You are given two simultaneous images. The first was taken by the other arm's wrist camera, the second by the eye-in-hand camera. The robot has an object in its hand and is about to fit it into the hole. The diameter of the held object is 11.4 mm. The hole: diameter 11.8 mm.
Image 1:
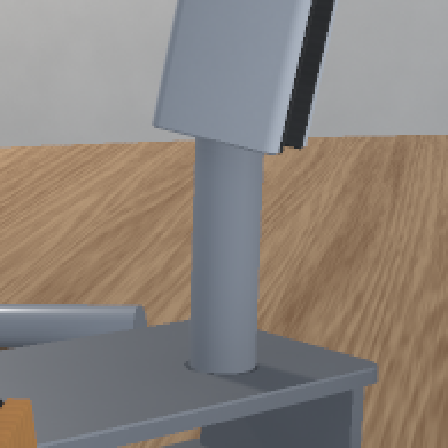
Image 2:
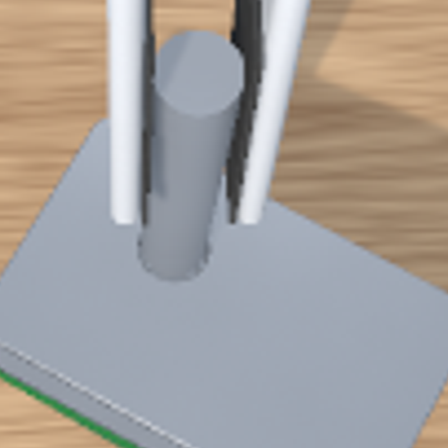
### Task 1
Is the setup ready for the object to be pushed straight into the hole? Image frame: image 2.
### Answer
Yes. It's lined up and straight, so slide it straight in.
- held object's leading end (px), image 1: (222,364)
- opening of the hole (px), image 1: (221,365)
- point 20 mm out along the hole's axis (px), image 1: (225,250)
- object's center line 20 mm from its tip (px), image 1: (225,249)
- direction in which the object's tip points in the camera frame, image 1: [-0.06, 0.99, 0.16]
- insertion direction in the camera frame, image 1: [-0.06, 0.99, 0.16]
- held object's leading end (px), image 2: (173,247)
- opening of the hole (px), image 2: (173,248)
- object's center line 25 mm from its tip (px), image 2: (181,196)
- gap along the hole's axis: 0 mm
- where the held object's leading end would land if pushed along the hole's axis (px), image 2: (173,247)
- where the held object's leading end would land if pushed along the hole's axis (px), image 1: (222,365)
